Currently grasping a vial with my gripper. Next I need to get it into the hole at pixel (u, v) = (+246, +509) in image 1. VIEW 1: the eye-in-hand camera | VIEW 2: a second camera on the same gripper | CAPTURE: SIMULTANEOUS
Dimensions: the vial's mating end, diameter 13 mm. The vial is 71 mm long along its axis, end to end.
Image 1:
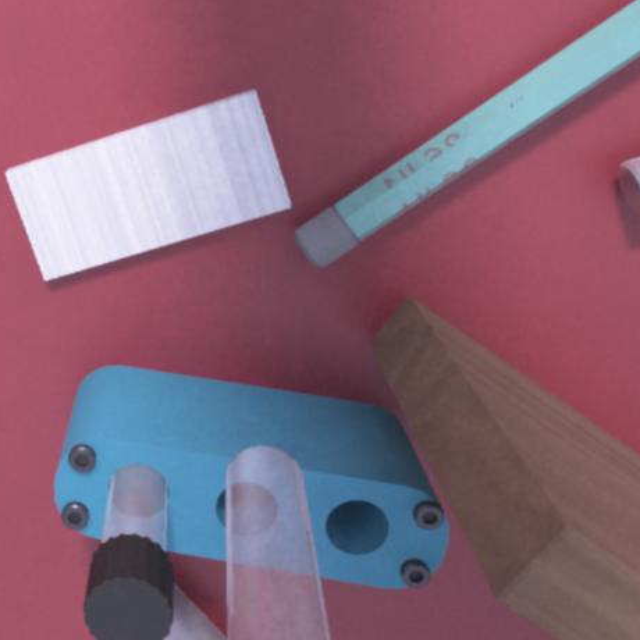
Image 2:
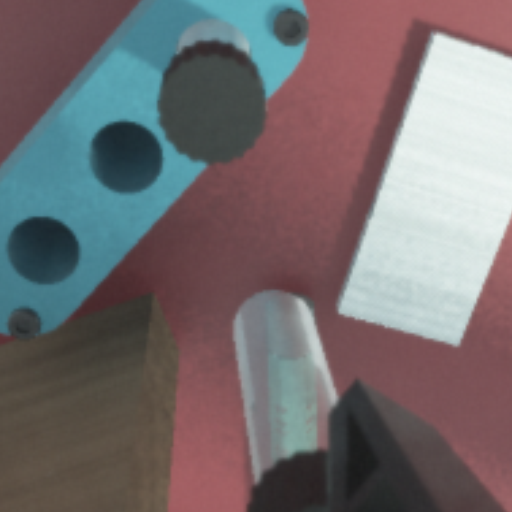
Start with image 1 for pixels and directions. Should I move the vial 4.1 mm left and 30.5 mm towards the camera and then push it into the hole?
No. That move goes the wrong way. Tilt the vial's back end 2° right, pivoting on its tip. Move the vial 4.1 mm left and 30.5 mm away from the camera. Then slide it straight in.
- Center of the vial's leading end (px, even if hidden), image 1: x=263, y=477
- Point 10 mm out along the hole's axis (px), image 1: x=249, y=537
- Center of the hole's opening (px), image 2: x=125, y=157
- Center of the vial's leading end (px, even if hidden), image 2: x=273, y=325
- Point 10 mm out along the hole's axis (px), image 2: x=122, y=173
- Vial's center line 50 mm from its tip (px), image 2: x=306, y=473
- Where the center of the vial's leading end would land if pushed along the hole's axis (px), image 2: x=265, y=248
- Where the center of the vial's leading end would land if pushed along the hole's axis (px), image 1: x=248, y=380
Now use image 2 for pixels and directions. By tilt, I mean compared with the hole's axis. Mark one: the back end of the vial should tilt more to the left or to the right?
left
